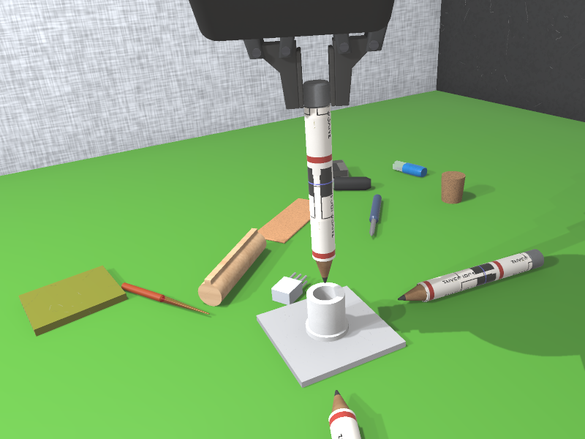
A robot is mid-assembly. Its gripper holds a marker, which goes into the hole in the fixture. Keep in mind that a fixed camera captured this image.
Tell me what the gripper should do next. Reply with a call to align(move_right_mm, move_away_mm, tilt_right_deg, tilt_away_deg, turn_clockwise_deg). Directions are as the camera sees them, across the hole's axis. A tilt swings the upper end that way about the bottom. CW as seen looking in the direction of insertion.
align(0.0, 0.2, 0, 0, 0)
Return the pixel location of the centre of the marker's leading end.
(325, 282)
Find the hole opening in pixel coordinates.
(325, 293)
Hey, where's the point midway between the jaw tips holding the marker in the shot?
(317, 103)
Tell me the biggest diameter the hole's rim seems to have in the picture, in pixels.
26
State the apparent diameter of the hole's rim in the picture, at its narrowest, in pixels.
15
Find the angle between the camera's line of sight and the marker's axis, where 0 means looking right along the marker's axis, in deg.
57
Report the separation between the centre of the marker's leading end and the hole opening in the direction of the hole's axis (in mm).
8.5
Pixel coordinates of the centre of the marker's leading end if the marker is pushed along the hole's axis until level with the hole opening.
(325, 293)
